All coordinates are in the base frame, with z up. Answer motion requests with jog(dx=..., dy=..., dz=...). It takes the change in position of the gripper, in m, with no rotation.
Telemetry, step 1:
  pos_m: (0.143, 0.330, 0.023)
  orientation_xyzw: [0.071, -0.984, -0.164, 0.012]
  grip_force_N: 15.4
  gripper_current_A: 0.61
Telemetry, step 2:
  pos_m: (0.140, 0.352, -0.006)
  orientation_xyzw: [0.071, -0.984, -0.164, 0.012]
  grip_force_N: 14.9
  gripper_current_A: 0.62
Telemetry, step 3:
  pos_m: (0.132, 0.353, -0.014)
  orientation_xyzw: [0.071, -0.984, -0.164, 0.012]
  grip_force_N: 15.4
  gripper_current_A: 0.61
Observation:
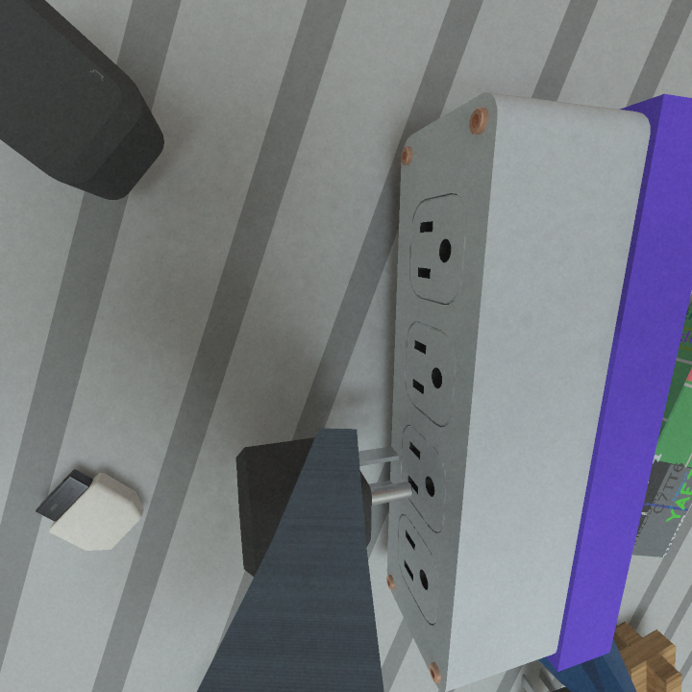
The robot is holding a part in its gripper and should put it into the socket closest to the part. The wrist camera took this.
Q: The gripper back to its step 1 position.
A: jog(dx=0.011, dy=-0.023, dz=0.037)

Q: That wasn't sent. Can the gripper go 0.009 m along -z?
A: jog(dx=0.000, dy=0.000, dz=-0.009)
